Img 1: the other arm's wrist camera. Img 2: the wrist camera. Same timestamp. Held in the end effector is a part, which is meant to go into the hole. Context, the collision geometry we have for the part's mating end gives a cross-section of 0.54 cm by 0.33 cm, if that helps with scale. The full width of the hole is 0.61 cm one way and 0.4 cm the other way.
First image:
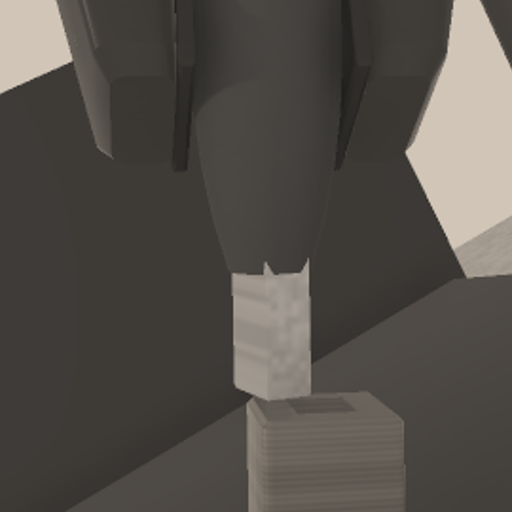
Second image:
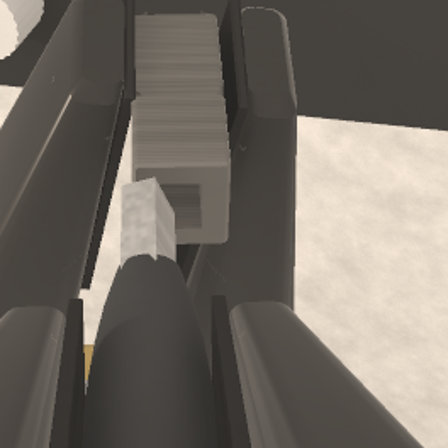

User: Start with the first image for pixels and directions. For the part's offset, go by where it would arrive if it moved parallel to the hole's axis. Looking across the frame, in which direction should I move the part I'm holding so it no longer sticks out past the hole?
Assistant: To the right.
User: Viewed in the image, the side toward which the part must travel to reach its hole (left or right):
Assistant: Right
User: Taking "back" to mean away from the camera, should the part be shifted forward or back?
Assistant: forward
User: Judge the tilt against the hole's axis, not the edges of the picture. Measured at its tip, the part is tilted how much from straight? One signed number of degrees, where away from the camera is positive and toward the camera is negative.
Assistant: +3°
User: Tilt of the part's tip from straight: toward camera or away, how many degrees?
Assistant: Away, 3°
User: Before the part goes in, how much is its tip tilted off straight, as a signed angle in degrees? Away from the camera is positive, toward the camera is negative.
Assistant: +3°
